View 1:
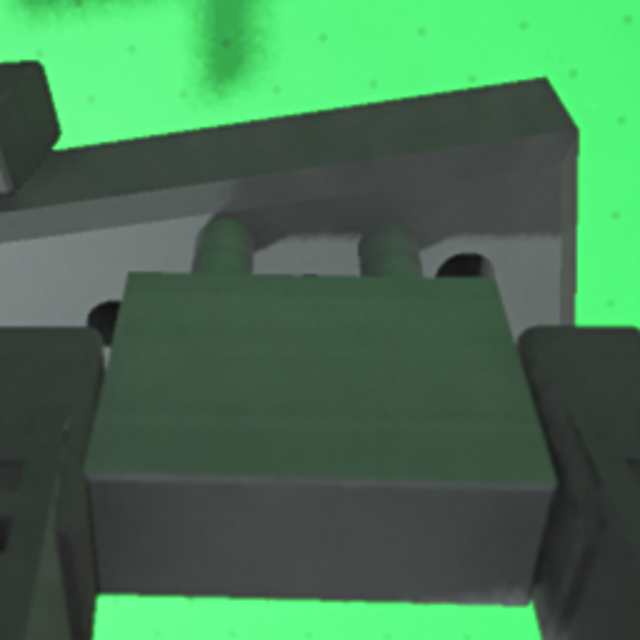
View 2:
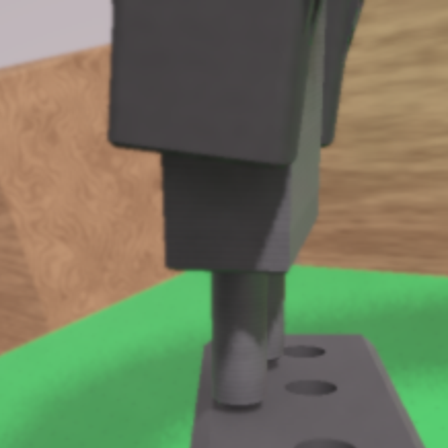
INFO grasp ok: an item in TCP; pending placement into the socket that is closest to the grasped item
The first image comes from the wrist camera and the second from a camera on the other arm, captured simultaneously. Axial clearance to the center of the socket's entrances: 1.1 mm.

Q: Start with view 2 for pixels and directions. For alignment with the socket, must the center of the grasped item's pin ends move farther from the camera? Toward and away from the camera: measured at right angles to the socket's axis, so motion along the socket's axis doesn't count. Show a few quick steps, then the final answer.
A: View 2: tip at (250, 377), socket at (306, 368)
View 1: tip at (305, 244), socket at (386, 288)
Let g be the gap along the axis, d the offset away from view 2's camera, and s the offset to the right in view 2
s ≈ -7.1 mm
In view 2 it looks -1.2 mm out along the axis: 0.96 g + 0.27 d + 0.01 s = -1.2
In view 1 it looks -7.2 mm across the axis (right is positive): 0.99 d - 0.13 s = -7.2
Solving: g = 1.1 mm, d = -8.2 mm
So: yes
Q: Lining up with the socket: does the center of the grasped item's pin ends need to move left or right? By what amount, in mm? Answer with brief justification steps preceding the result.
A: Tip at (250, 377), socket at (306, 368)
Gap along the axis ≈ 1.1 mm
Pushed straight in, it lands at (250, 386)
Its miss has a component of 55.6 px left
Scale that way ≈ 7.82 px/mm
Offset = 55.6 / 7.82 = 7.1 mm
So: right, 7.1 mm
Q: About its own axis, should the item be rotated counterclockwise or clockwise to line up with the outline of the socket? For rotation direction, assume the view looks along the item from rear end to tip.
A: counterclockwise
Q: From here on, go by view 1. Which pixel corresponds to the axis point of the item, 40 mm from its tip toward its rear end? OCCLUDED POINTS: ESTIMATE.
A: (313, 510)
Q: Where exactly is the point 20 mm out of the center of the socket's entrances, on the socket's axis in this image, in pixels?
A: (409, 401)
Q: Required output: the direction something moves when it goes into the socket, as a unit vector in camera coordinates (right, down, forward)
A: [0.00, -0.57, 0.82]
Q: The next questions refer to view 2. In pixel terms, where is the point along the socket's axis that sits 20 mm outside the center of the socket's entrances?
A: (312, 206)
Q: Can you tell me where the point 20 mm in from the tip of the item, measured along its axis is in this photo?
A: (251, 205)
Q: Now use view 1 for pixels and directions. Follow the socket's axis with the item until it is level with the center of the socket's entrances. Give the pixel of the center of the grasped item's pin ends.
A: (305, 239)
